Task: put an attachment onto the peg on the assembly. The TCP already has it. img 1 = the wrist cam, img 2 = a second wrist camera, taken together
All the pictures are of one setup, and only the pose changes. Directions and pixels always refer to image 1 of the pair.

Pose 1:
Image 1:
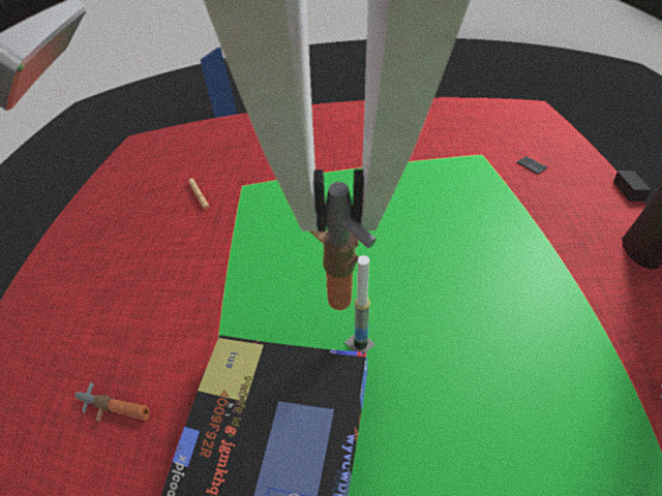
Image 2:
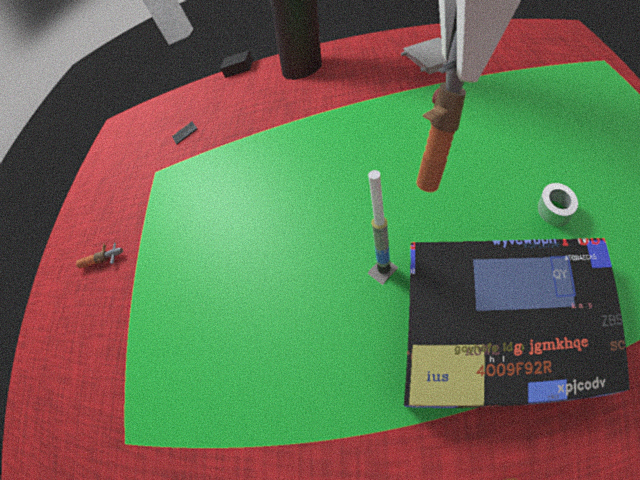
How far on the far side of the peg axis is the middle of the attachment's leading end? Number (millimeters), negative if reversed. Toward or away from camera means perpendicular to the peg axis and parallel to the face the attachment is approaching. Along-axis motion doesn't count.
-22.8
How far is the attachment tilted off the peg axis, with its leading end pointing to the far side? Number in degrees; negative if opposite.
11
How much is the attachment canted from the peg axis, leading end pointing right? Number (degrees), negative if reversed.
-2

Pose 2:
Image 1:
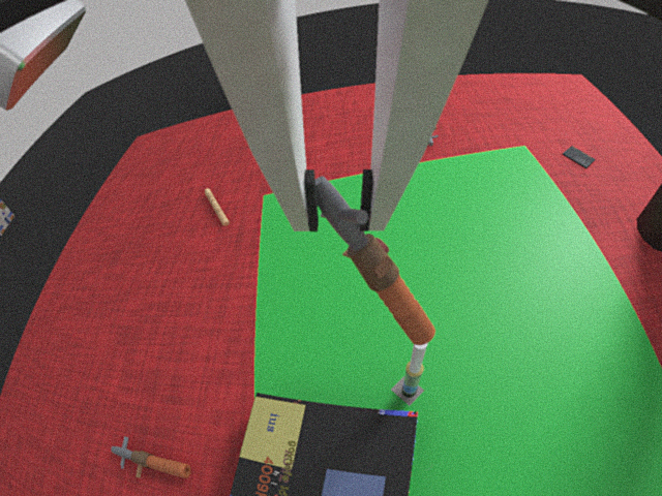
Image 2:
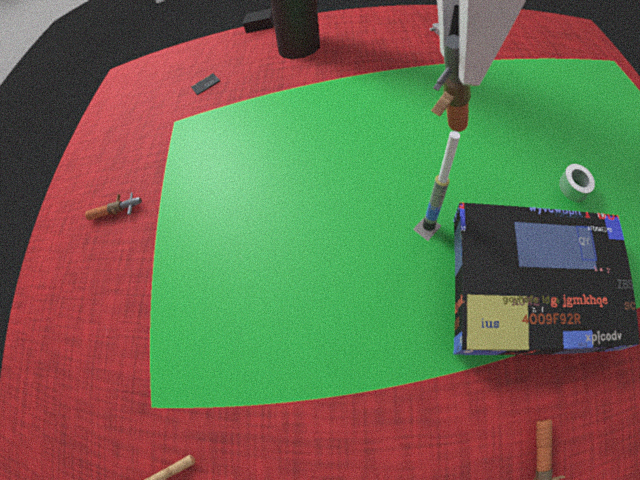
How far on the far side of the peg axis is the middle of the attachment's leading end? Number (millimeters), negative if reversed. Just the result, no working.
0.1
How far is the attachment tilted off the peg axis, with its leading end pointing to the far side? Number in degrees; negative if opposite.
-10
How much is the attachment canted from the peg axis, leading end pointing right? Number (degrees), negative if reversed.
30

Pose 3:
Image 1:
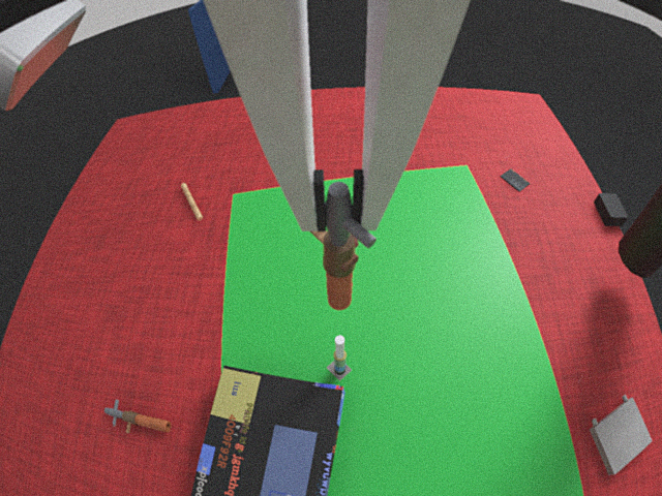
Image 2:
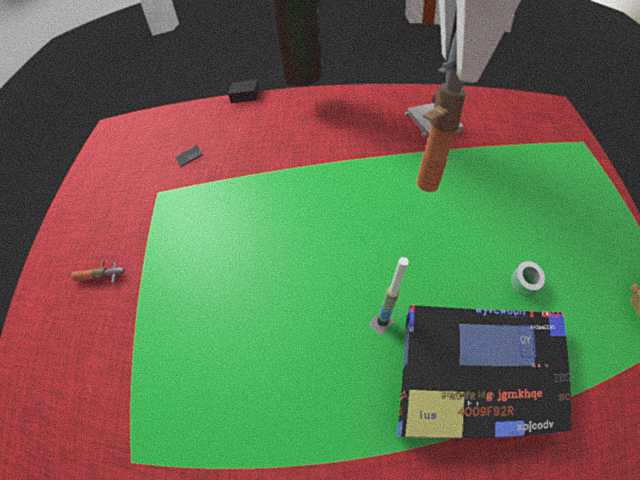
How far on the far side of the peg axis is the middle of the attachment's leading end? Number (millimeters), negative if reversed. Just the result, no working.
0.0
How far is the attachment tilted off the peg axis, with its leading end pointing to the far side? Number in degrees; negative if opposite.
0
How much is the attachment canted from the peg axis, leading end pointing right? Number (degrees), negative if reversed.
0

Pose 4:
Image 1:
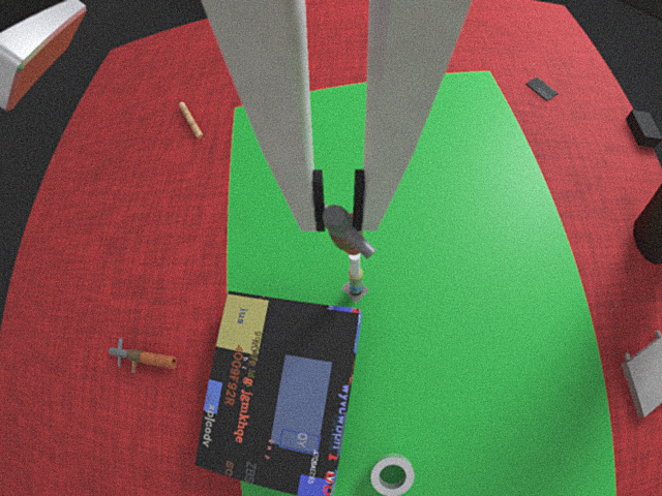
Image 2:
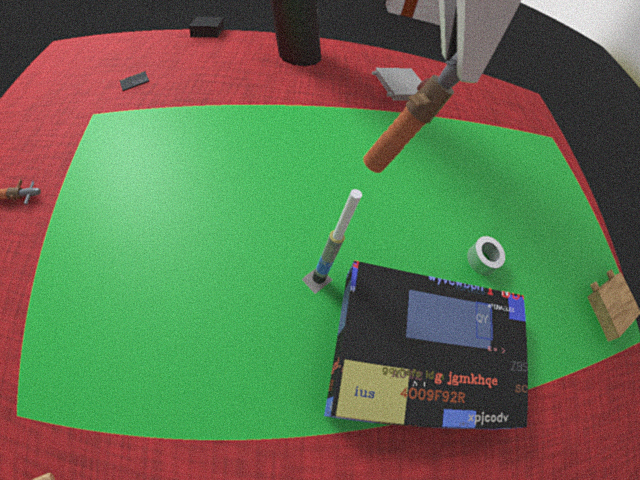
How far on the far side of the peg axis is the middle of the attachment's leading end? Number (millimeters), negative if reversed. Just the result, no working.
-1.4
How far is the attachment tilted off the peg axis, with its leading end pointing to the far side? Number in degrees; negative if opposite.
13
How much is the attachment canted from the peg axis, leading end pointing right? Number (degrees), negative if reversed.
4
